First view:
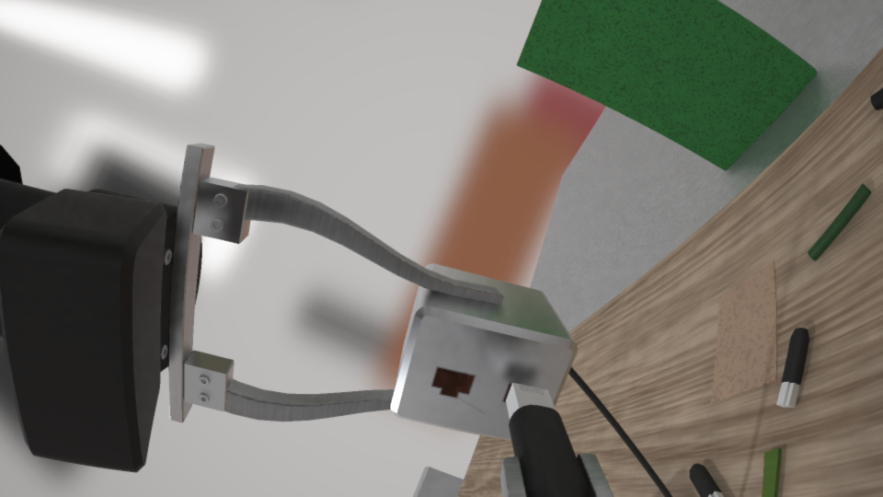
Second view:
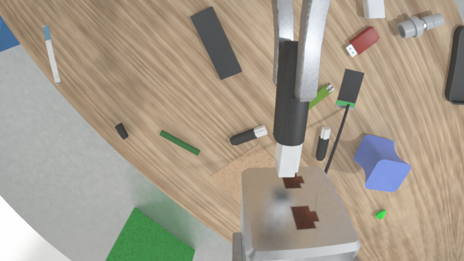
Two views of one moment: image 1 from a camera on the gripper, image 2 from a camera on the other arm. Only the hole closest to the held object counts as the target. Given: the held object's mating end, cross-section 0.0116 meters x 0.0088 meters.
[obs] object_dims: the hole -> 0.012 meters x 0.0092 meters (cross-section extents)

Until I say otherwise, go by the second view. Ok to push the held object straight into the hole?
No. Move the held object 3.6 mm right and 2.7 mm away from the camera. Then push it straight in.
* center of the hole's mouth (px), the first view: [523, 395]
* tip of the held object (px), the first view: [526, 394]
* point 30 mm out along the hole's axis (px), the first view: [540, 452]
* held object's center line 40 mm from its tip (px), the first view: [551, 481]
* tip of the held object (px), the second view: [284, 169]
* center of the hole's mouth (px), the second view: [290, 180]
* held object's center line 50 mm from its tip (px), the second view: [296, 47]
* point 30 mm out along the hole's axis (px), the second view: [299, 117]
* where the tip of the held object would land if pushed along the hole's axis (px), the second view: [282, 182]
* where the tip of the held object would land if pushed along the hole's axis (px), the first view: [523, 383]

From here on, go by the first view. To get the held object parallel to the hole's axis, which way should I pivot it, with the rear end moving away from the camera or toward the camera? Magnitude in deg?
0°
